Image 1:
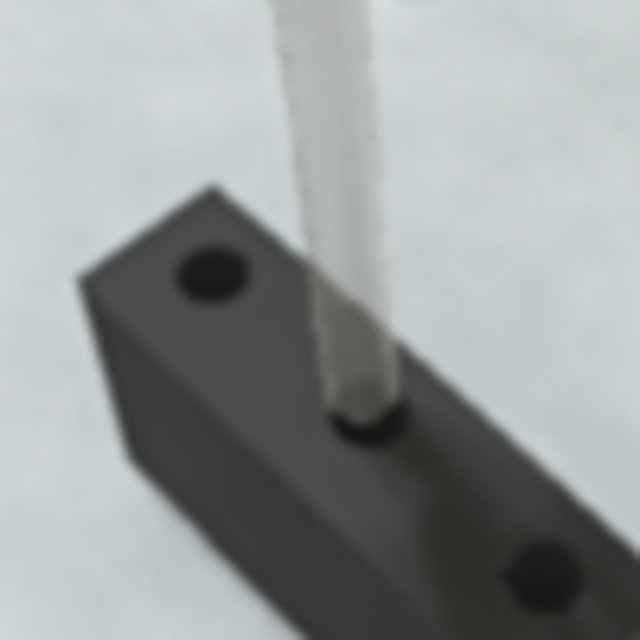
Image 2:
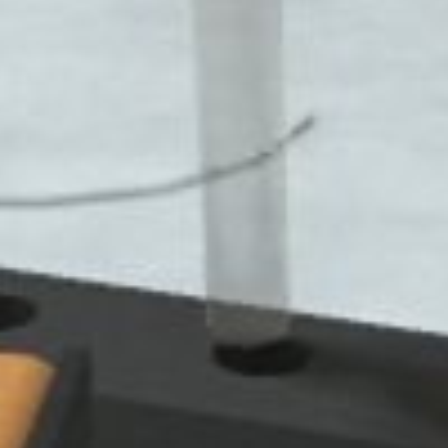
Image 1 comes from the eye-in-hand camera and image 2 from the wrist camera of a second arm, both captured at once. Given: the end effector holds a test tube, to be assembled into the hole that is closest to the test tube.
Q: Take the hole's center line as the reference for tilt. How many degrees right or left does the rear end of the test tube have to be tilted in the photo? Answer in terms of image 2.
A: 2° right.
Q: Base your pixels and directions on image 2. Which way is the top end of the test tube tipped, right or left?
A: It's tipped left.
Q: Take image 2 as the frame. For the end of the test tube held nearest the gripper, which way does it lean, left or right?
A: left
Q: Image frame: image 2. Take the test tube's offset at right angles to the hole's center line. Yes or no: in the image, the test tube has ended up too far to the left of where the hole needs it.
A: Yes
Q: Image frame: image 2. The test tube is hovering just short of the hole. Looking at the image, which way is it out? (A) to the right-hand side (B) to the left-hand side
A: B
